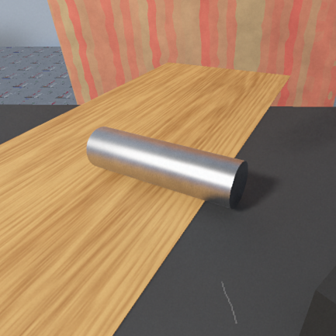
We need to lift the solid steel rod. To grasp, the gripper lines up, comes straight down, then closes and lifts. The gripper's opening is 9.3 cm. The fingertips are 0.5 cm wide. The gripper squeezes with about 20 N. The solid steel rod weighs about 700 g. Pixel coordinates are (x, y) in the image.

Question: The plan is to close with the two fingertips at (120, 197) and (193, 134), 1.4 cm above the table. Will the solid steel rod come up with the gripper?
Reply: Yes
